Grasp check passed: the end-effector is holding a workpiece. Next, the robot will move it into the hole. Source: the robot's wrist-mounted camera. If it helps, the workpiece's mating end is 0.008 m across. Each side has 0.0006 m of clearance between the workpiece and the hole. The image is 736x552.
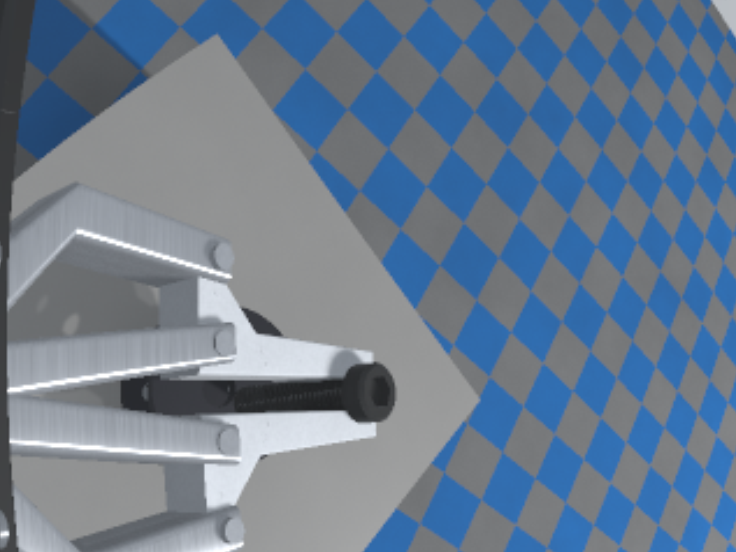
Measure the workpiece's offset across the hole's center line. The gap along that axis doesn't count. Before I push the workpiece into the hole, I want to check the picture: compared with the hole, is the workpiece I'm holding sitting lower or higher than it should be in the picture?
lower
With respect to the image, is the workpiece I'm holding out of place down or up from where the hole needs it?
down
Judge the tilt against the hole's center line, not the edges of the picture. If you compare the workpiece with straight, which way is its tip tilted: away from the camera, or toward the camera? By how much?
Toward the camera, 19 degrees
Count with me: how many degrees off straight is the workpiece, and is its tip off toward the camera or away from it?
19 degrees, toward the camera.
